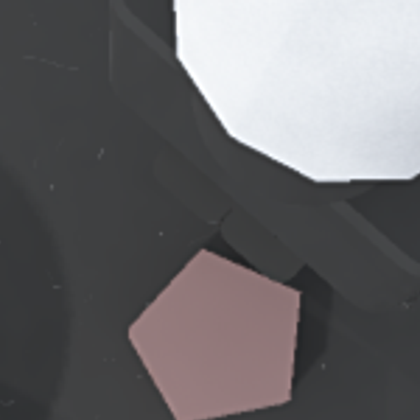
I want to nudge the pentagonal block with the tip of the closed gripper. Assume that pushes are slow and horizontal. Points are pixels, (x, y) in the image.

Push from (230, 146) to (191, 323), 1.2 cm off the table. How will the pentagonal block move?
It slides, and turns counterclockwise by about 30° (seen from above).
